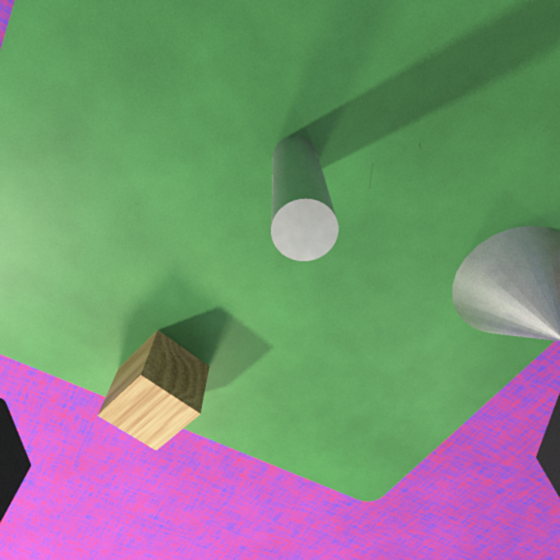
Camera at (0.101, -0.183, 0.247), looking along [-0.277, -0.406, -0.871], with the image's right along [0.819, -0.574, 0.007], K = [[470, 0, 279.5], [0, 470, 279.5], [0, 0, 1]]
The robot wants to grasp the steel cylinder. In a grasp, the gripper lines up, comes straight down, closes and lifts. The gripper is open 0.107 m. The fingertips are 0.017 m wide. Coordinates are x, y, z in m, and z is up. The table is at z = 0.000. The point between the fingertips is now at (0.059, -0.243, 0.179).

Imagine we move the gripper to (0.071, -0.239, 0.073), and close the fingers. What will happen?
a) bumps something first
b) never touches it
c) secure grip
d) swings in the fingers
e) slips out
c
